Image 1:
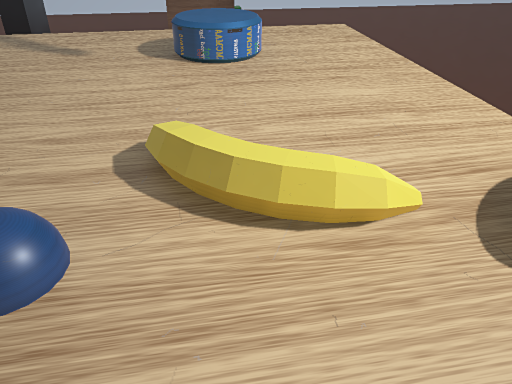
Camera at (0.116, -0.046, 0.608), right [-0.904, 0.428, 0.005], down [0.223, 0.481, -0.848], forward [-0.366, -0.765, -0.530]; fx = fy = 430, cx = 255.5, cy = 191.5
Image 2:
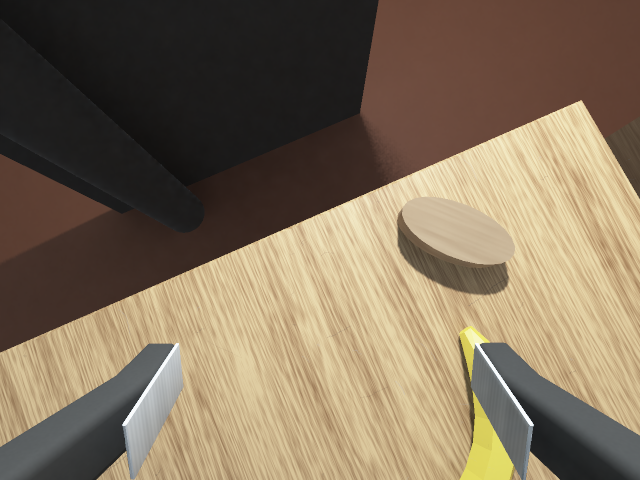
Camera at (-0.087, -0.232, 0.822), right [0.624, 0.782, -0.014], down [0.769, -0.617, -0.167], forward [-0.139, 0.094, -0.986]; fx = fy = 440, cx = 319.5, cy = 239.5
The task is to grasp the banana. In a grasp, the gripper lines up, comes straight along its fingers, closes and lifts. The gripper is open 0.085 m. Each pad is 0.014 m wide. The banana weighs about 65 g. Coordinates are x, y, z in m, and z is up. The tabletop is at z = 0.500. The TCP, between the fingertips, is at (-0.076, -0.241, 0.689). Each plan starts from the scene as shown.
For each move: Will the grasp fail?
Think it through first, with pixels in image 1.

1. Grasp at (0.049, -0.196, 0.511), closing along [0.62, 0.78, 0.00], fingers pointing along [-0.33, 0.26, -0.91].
Open fingertips: (219, 238) and (267, 140)
Their height above the table: 0.011 m
Way in: clear.
The fingers overlap it by 0.019 m from their tips.
Width at the pads: 0.033 m
Once gripped, the pads press on it about 15° from head-on.
Weight: about 65 g
Center of mass: (250, 170)
The pads can hold that.
Answer: No.

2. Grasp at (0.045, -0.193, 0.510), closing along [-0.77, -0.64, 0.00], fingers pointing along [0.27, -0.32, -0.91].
Open fingertips: (210, 238) and (293, 146)
Their height above the table: 0.010 m
Way in: clear.
The fingers overlap it by 0.021 m from their tips.
Width at the pads: 0.030 m
Once gripped, the pads press on it about 5° from head-on.
Weight: about 65 g
Center of mass: (250, 170)
The pads can hold that.
Answer: No.

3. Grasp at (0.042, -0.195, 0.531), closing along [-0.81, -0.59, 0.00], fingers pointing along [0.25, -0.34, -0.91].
Open fingertips: (206, 184) and (302, 107)
Their height above the table: 0.031 m
Way in: clear.
Between the pads: nothing. They close 0.002 m short of it.
Answer: Yes.

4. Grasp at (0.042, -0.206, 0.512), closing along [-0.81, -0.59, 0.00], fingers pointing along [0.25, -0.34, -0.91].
Open fingertips: (199, 213) and (289, 134)
Their height above the table: 0.012 m
Way in: clear.
The fingers overlap it by 0.019 m from their tips.
Width at the pads: 0.030 m
Once gripped, the pads press on it head-on.
Weight: about 65 g
Center of mass: (250, 170)
The pads can hold that.
Answer: No.
